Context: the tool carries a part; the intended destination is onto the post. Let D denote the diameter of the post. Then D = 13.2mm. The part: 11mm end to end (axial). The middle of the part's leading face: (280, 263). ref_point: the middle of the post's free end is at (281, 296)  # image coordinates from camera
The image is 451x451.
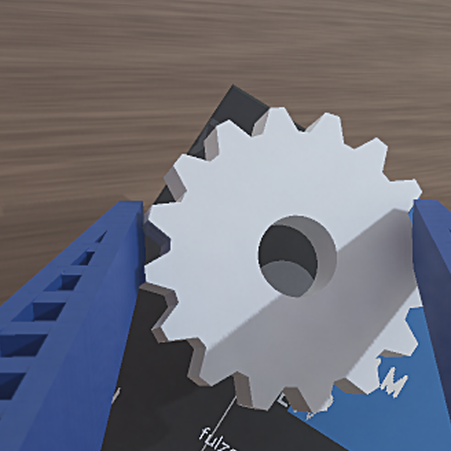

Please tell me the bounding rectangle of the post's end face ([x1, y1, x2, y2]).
[246, 260, 317, 331]
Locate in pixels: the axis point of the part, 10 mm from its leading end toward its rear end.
(296, 256)
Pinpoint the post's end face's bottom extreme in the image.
(281, 332)
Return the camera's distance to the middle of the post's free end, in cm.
18.8 cm
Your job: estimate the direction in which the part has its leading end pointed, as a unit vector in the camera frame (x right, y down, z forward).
[-0.27, 0.18, 0.95]
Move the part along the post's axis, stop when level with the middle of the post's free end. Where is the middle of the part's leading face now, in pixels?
(280, 270)
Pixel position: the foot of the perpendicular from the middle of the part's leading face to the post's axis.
(282, 290)
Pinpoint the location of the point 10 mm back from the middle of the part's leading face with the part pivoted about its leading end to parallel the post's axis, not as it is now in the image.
(280, 256)
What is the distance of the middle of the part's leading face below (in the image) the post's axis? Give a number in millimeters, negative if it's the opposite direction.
-4.7
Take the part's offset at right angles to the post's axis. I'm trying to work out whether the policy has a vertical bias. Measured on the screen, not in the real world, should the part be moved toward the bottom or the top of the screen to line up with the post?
Bottom
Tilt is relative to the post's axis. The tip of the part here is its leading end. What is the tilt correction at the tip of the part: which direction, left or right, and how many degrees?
Right, 15°
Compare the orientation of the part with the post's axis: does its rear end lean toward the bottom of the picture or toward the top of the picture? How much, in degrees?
0°
